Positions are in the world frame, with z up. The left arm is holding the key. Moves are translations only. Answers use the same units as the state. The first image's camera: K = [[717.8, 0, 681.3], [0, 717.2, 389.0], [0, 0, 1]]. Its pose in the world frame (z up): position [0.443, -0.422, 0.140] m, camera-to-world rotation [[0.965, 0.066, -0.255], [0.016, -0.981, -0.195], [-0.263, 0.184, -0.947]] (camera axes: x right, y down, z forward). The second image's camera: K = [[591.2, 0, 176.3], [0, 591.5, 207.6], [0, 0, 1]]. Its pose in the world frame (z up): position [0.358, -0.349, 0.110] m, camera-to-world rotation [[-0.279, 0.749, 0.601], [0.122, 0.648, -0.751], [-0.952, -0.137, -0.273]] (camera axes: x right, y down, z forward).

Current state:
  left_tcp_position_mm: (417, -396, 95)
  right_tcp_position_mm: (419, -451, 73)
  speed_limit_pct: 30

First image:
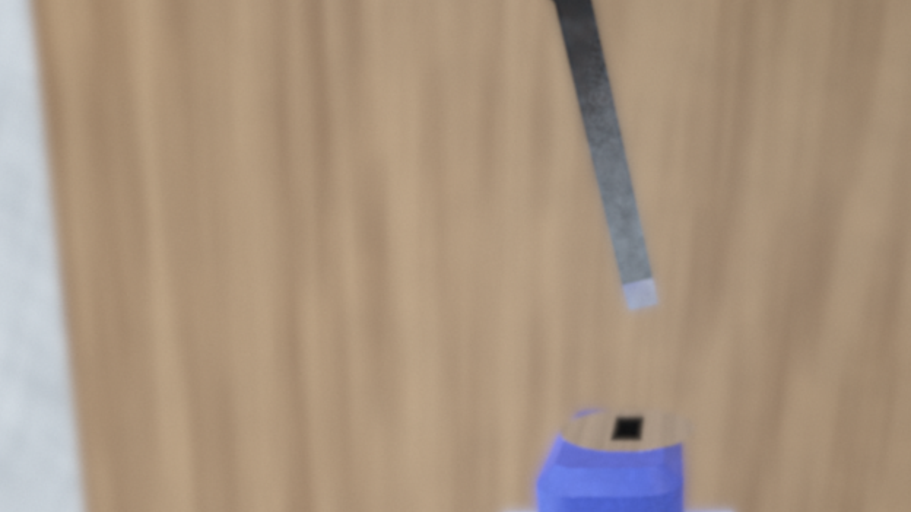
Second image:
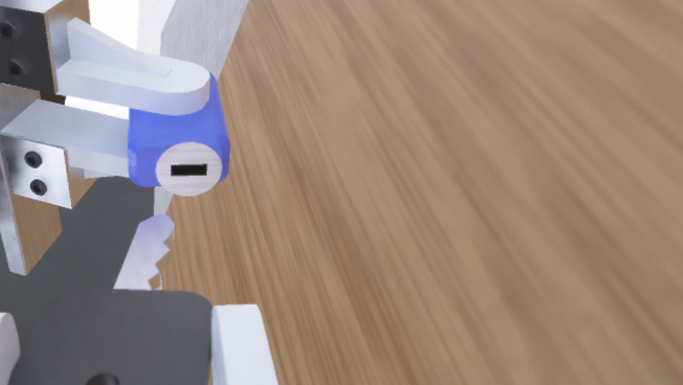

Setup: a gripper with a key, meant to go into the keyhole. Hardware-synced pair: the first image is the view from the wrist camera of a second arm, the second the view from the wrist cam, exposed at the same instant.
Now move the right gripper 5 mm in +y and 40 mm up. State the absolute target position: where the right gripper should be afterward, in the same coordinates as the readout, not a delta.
(419, -446, 113)
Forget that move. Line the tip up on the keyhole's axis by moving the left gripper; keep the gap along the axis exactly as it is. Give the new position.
(414, -396, 90)
